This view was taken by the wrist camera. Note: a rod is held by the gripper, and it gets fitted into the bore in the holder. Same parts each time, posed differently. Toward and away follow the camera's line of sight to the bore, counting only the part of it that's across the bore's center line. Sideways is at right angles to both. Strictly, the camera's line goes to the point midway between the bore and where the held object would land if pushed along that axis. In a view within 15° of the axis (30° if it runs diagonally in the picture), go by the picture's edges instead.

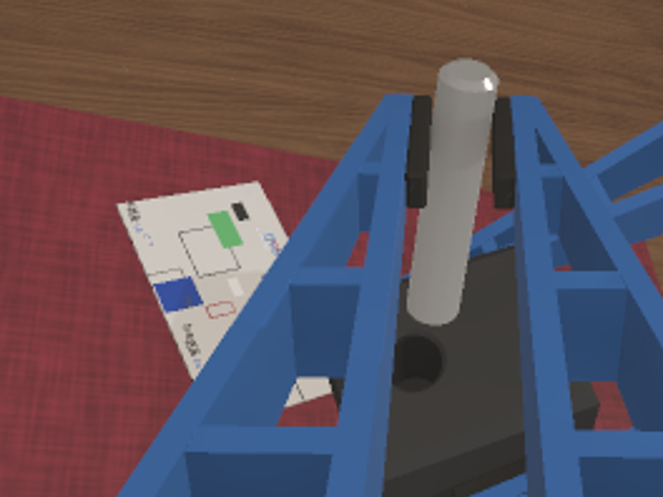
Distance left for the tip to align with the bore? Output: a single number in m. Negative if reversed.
0.0030
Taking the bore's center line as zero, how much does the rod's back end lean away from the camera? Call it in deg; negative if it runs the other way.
19
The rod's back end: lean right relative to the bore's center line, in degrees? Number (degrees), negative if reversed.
8
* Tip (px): (431, 311)

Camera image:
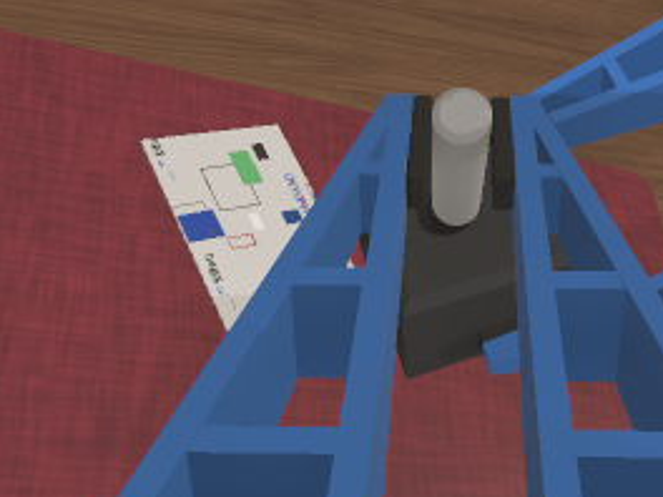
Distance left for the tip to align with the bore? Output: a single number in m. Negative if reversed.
0.0020
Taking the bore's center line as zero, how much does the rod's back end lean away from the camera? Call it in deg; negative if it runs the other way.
-18
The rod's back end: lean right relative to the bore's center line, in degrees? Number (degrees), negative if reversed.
1
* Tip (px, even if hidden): (456, 204)

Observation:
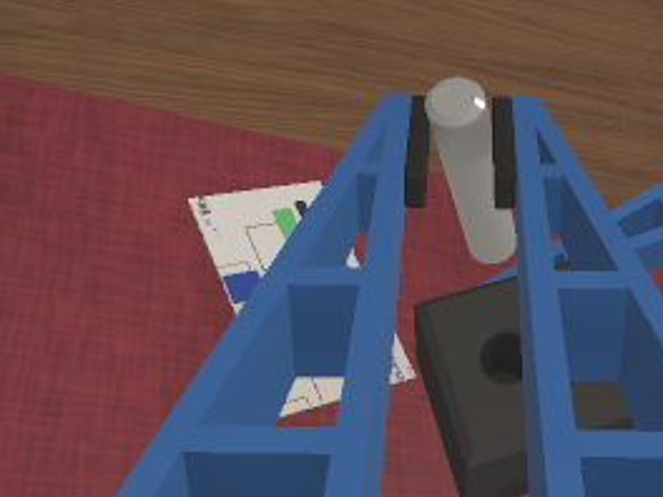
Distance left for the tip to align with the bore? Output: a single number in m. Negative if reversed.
-0.0032
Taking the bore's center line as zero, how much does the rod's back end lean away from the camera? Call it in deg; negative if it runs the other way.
-6
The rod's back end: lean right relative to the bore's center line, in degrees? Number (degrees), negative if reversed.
-9
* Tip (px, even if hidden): (493, 244)

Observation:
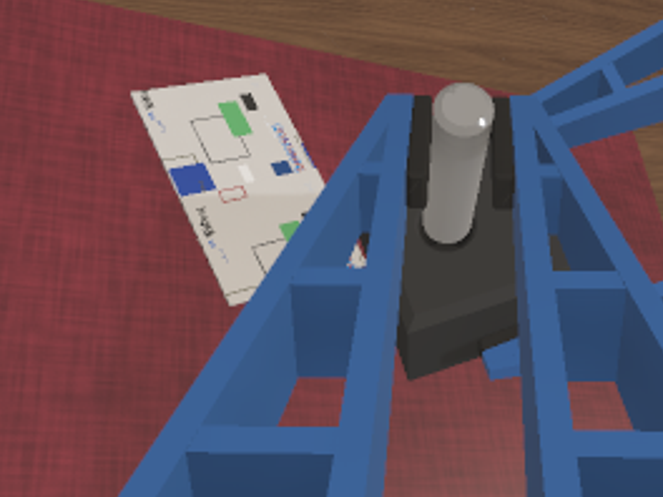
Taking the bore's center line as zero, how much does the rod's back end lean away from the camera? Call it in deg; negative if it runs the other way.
-7
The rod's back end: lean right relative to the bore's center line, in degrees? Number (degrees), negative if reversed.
2
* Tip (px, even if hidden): (446, 222)

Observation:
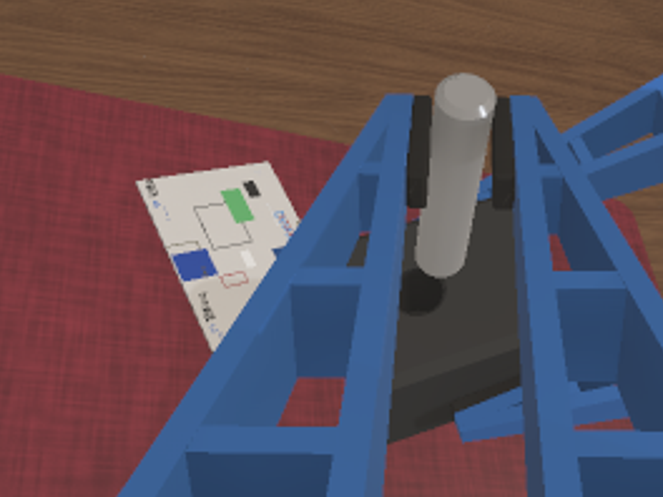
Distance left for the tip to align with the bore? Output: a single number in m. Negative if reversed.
0.0036
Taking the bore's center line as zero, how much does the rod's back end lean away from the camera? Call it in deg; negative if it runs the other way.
-1
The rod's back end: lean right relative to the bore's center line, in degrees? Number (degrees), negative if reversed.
5
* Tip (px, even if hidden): (439, 258)

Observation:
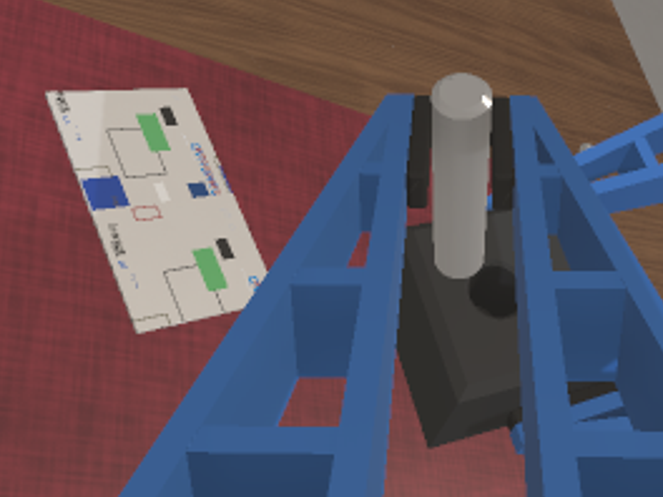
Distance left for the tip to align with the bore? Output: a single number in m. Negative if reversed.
-0.0069
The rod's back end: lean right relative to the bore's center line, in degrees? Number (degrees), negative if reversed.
-13
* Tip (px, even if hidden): (458, 260)
